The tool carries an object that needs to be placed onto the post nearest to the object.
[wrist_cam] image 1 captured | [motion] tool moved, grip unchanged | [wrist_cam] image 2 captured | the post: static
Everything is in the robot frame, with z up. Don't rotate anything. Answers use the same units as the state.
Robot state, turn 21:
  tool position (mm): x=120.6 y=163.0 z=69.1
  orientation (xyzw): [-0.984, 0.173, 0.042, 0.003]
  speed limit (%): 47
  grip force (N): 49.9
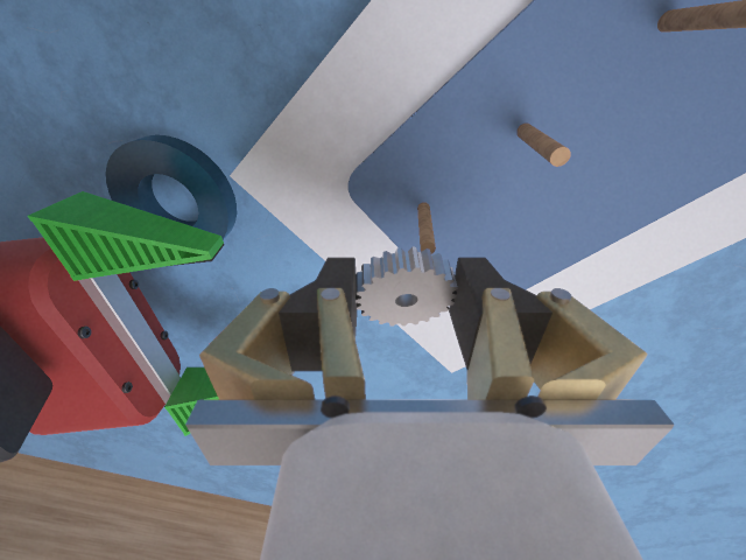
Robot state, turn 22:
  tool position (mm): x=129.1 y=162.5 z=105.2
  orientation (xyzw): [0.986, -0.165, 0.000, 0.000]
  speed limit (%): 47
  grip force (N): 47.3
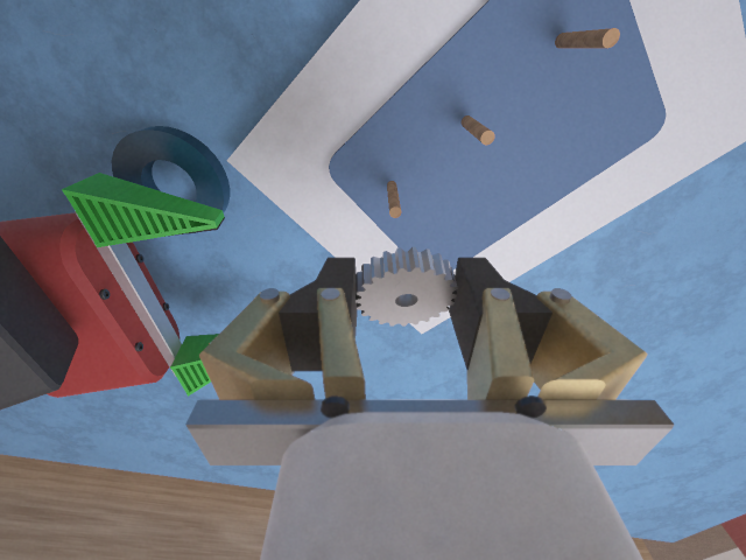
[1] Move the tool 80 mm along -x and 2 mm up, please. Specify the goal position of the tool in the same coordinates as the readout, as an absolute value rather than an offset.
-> x=49.1 y=162.5 z=107.2
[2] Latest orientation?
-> [0.986, -0.165, 0.000, 0.000]
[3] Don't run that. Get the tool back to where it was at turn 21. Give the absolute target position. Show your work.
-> Now at x=129.1 y=162.5 z=105.2
Move by x=-8.5 y=0.5 z=-36.1
x: 129.1 - 8.5 = 120.6
y: 162.5 + 0.5 = 163.0
z: 105.2 - 36.1 = 69.1
=> x=120.6 y=163.0 z=69.1
